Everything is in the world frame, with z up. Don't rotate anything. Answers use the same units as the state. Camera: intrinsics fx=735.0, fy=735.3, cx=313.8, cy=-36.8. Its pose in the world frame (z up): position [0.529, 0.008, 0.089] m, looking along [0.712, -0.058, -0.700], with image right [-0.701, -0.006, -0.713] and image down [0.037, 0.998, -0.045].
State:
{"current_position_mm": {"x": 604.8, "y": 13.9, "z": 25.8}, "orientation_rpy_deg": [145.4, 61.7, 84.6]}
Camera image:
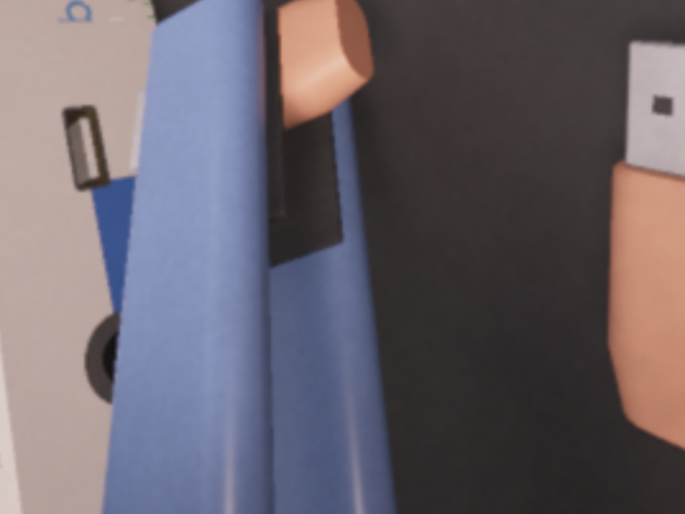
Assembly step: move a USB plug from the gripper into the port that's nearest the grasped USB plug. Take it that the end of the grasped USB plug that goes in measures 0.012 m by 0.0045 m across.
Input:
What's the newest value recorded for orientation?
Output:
[145.4, 61.7, 84.6]

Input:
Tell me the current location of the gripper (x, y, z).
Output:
{"x": 604.8, "y": 13.9, "z": 25.8}

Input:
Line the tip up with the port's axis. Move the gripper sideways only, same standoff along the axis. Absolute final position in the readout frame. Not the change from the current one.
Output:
{"x": 606.6, "y": 10.1, "z": 24.2}
